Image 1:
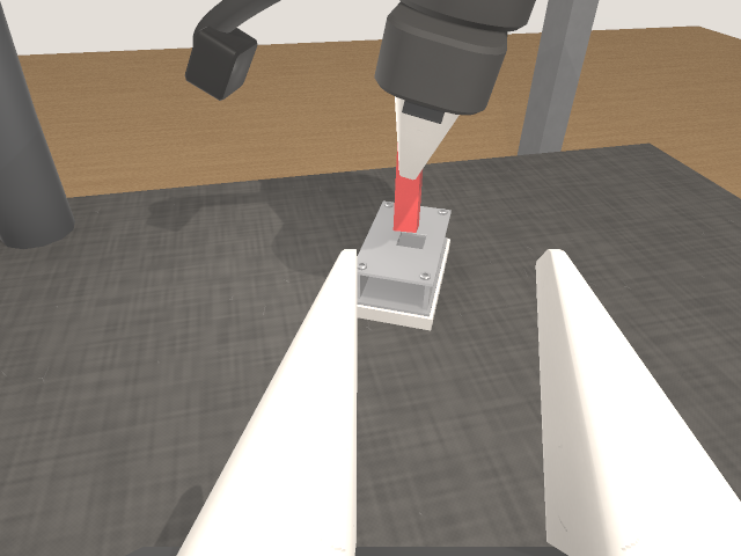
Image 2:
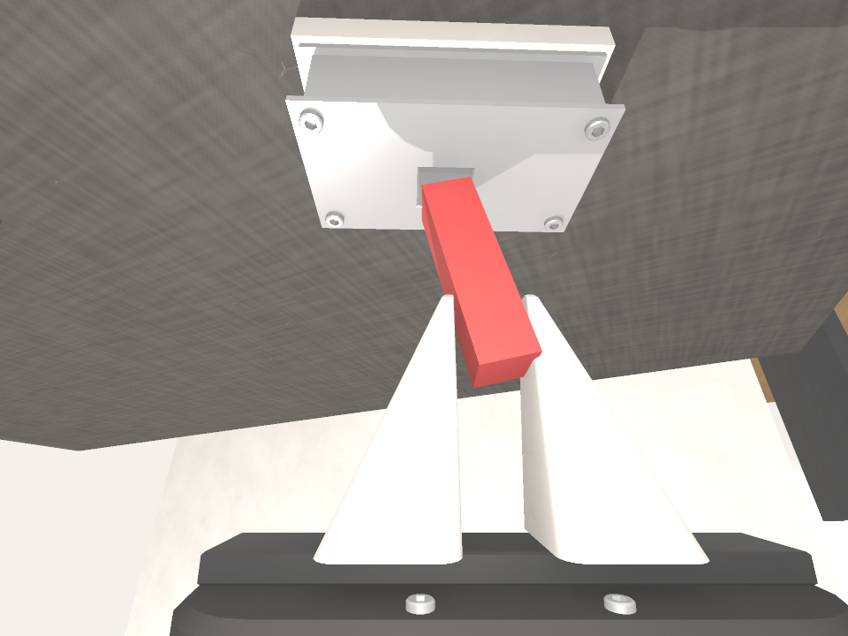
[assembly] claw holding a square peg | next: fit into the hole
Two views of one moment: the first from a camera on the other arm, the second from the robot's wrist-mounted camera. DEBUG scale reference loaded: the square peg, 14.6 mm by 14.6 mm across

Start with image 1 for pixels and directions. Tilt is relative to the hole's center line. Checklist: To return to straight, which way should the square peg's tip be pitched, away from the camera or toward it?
The tip should be pitched 13° away from the camera.
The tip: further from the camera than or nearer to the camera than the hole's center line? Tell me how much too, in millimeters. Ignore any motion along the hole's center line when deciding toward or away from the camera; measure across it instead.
Further, 0.4 mm
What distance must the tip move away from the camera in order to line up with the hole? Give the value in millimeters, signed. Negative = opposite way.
-0.4
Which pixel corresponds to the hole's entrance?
(411, 239)
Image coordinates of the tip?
(406, 228)
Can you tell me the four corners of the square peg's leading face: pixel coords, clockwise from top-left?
(396, 223), (419, 225), (416, 232), (393, 230)
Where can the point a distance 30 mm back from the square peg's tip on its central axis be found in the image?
(409, 182)
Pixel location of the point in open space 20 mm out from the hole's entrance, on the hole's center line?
(413, 213)
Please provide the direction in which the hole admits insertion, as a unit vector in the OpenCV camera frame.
[-0.02, 0.79, 0.61]
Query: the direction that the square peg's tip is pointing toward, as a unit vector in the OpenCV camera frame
[-0.03, 0.91, 0.41]
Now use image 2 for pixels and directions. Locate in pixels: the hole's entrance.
(444, 188)
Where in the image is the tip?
(445, 199)
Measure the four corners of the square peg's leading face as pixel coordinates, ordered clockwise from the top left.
(421, 184), (470, 176), (466, 212), (421, 220)
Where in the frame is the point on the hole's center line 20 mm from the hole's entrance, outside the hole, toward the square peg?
(445, 238)
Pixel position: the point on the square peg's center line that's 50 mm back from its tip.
(496, 344)
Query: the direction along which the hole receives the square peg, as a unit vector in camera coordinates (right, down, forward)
[0.00, -0.89, 0.46]
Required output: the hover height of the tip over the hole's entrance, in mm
8.5 mm
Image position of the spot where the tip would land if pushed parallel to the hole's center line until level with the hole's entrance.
(444, 179)
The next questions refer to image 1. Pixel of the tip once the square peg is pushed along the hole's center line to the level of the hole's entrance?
(405, 239)
